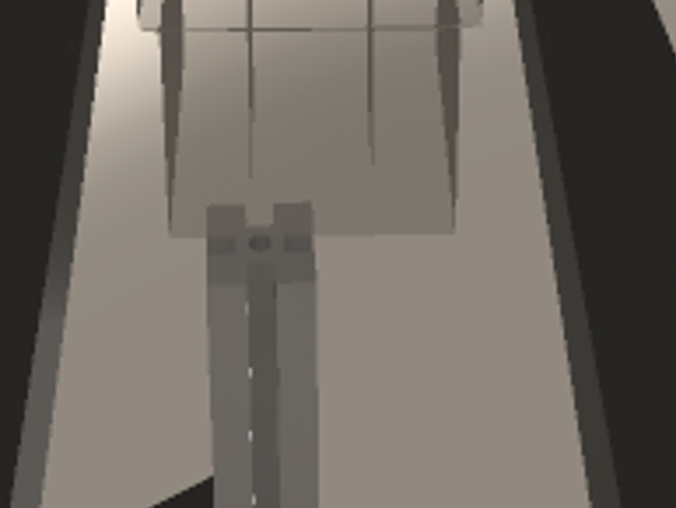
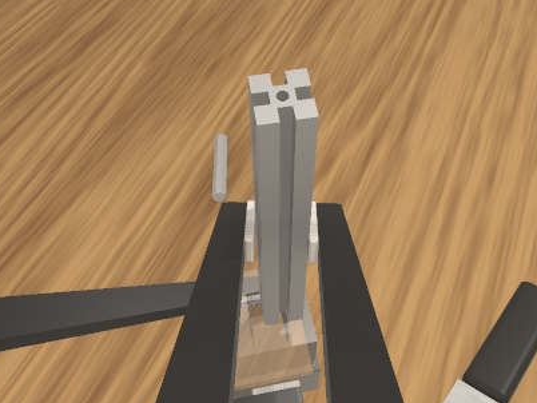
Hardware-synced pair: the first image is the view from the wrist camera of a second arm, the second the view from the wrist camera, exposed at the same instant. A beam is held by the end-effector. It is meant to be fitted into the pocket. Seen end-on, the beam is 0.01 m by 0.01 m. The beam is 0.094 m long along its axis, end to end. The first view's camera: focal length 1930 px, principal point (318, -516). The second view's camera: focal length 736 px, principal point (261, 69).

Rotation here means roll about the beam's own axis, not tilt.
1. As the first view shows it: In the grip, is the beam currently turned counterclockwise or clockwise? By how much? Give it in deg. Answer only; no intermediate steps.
10.4 deg clockwise
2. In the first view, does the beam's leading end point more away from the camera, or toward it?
Toward
